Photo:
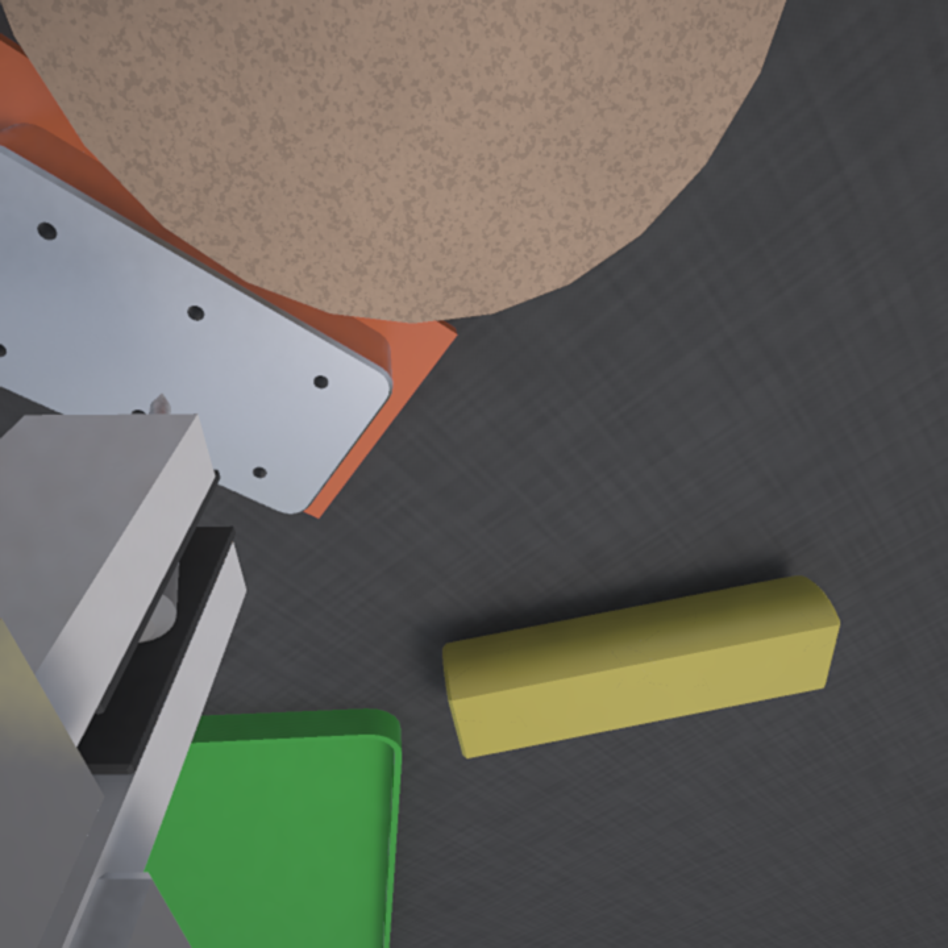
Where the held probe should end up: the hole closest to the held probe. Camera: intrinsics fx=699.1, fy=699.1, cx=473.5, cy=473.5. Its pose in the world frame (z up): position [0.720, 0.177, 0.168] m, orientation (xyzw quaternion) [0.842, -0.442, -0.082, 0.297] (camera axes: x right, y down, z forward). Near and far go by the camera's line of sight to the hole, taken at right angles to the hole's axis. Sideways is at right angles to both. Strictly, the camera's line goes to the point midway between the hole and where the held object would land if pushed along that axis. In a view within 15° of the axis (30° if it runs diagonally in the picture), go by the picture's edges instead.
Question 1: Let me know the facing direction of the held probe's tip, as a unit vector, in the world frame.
[-0.11, 0.14, -0.98]
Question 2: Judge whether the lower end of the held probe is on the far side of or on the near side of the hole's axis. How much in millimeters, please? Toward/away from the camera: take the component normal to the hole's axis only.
Near side, 1.5 mm
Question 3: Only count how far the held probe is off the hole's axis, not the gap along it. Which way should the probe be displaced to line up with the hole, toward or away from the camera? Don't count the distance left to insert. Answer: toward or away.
away
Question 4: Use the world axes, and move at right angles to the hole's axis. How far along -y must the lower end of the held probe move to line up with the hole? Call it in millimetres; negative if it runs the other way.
-1.0
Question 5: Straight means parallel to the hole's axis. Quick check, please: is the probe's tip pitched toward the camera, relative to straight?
No
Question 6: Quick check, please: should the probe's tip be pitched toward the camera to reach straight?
Yes
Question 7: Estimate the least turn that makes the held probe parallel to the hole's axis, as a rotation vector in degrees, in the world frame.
[-8, -6, 0]
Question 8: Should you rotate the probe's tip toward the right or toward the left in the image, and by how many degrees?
Toward the right, 8°
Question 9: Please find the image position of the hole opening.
(195, 313)
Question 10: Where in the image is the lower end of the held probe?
(162, 394)
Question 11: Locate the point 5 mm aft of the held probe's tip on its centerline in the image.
(160, 408)
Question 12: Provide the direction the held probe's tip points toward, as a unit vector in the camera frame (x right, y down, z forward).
[-0.30, -0.55, 0.78]
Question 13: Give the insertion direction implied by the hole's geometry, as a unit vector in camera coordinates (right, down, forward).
[-0.12, -0.57, 0.81]
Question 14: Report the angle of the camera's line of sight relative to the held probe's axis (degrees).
27 deg
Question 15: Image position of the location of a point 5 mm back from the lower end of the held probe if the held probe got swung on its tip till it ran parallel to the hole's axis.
(154, 409)
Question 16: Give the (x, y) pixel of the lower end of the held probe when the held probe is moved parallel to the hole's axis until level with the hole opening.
(203, 310)
